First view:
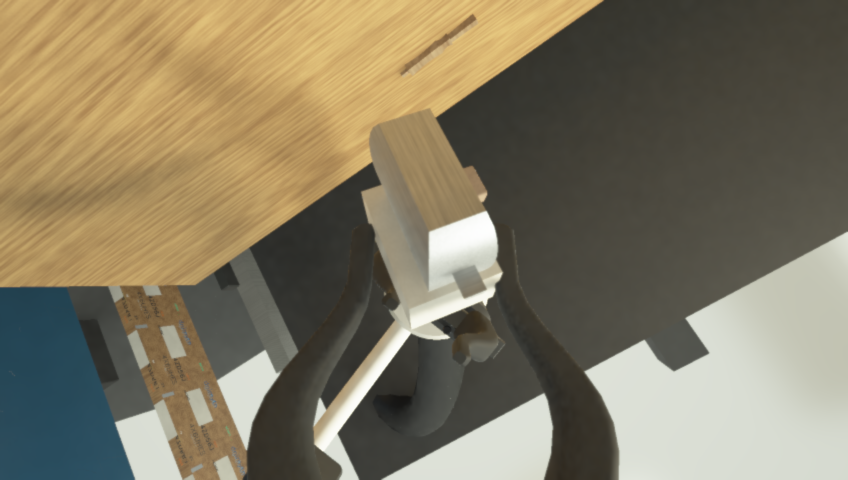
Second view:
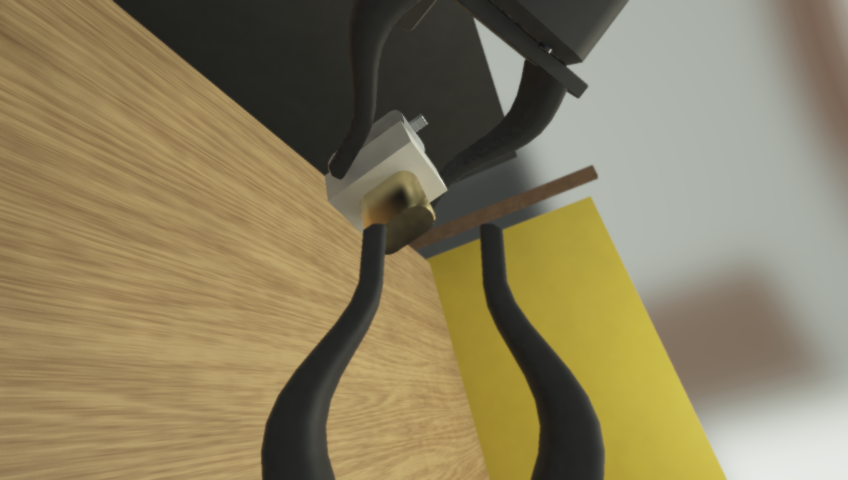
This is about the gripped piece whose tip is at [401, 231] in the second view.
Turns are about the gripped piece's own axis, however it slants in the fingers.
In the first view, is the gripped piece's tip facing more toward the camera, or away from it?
away
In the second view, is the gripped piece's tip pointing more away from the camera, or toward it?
toward
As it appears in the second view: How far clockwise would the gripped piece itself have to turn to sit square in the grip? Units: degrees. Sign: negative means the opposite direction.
-23
